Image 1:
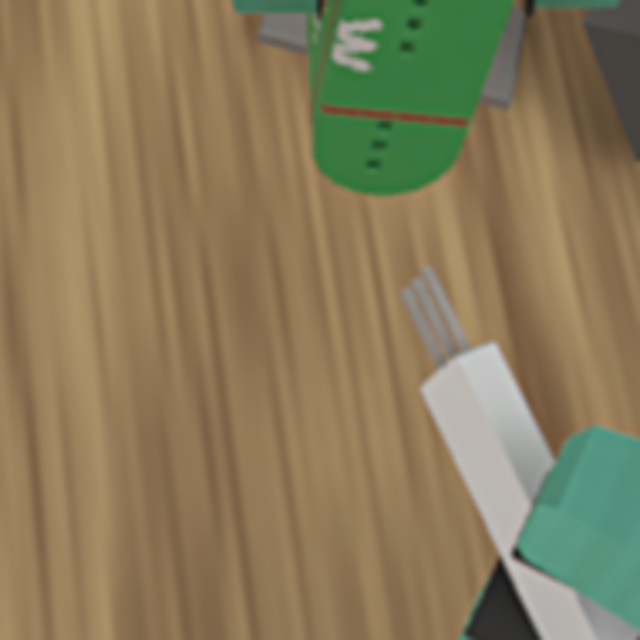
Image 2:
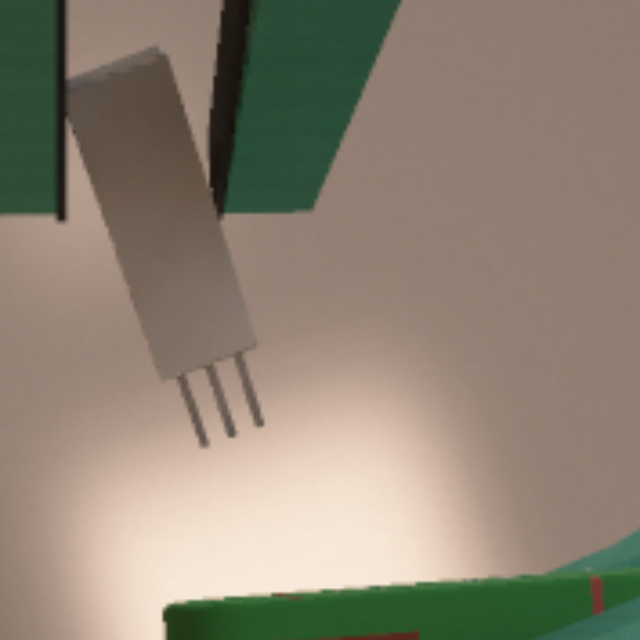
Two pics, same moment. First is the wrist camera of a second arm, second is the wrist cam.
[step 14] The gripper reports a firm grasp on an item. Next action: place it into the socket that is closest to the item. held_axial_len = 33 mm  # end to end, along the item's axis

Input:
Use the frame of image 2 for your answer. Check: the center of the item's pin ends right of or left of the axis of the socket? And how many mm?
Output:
Right, 0.3 mm
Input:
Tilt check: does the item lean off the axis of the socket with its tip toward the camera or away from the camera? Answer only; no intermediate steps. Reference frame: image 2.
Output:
Away
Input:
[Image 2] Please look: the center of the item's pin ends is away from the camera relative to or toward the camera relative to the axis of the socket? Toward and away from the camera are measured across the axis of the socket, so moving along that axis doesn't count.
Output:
Toward
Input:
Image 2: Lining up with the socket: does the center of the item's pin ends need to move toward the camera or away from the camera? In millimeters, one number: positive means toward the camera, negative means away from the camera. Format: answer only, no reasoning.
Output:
-2.1
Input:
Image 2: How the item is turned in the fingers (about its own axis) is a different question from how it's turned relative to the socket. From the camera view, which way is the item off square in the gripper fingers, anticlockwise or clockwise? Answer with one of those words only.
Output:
anticlockwise
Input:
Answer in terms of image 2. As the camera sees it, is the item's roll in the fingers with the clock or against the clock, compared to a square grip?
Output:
against the clock
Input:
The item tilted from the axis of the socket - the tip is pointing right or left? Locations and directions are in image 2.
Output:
Right
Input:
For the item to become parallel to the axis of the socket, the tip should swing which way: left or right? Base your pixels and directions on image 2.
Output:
Left
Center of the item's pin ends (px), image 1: (414, 280)
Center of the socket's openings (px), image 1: (378, 146)
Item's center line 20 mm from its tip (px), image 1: (523, 501)
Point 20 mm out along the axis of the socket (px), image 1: (393, 334)
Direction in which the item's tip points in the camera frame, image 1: [-0.43, -0.89, 0.18]
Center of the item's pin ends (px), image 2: (232, 435)
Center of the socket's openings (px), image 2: (240, 599)
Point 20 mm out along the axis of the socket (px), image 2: (225, 372)
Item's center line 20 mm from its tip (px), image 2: (162, 224)
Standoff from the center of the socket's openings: 14.4 mm
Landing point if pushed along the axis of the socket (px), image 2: (243, 600)
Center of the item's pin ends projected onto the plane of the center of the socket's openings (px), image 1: (402, 149)
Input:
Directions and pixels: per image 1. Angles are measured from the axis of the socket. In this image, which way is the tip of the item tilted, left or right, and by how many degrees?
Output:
Left, 21 degrees
